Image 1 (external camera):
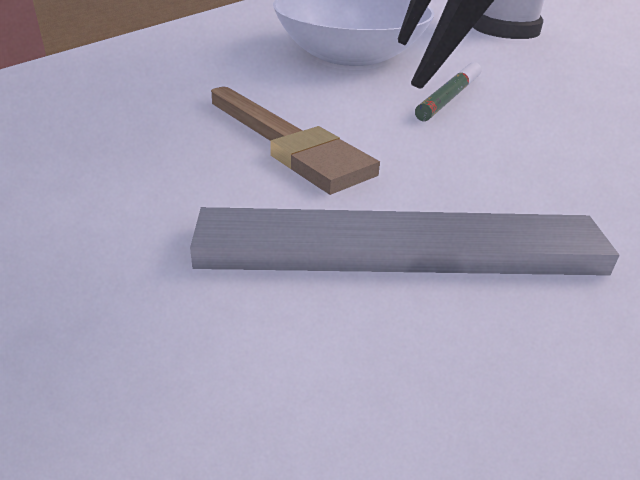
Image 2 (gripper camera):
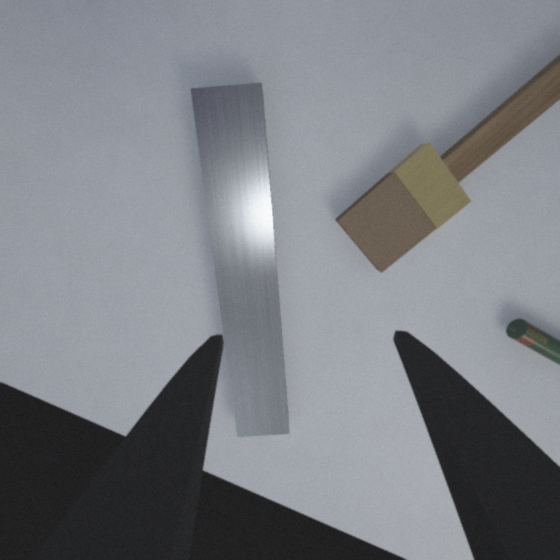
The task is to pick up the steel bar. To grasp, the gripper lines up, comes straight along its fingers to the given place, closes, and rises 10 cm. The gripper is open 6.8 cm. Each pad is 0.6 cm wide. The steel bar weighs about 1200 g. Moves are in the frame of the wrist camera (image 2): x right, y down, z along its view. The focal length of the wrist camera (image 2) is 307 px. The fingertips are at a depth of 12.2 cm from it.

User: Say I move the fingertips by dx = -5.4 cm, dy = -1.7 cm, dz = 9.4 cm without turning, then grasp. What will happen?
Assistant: A finger hits the steel bar on the way in.

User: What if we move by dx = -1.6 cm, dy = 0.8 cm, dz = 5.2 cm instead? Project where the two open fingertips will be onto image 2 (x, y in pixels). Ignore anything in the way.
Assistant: (212, 335) and (332, 332)

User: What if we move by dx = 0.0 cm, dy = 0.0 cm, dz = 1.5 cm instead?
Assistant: (229, 332) and (381, 328)

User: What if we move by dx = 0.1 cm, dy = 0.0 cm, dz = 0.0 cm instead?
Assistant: (226, 338) and (397, 334)

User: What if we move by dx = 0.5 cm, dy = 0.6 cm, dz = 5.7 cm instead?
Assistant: (249, 330) and (366, 327)
